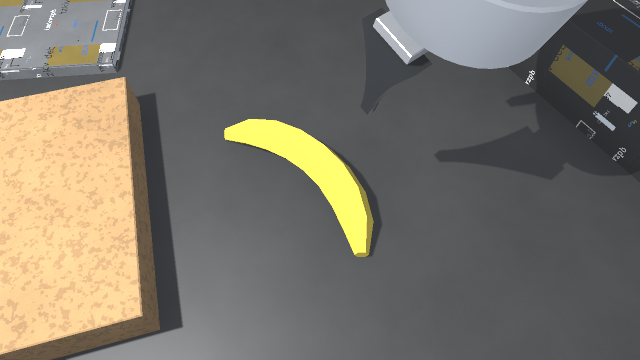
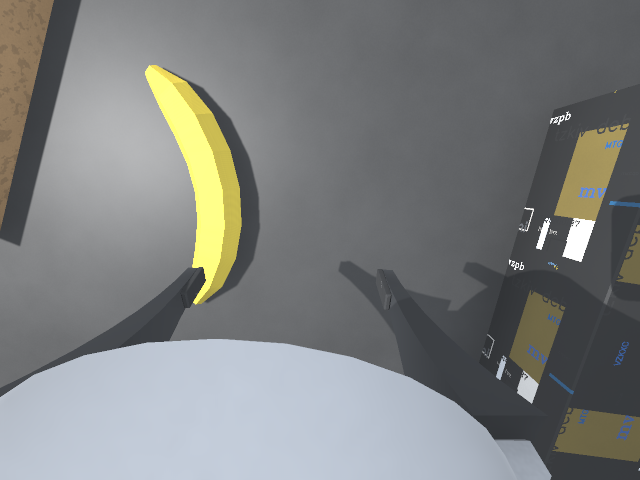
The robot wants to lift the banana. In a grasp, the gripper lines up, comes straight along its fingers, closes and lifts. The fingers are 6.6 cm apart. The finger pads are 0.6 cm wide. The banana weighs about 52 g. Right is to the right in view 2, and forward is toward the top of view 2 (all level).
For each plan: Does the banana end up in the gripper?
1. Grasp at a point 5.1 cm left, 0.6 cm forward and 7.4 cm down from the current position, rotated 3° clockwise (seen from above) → Yes.
